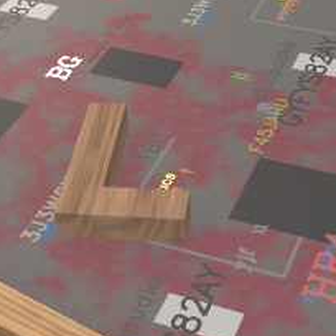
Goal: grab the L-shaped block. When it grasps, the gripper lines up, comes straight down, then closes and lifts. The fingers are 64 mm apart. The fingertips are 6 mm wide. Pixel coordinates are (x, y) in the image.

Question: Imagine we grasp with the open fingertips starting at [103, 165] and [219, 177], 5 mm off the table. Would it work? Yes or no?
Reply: No
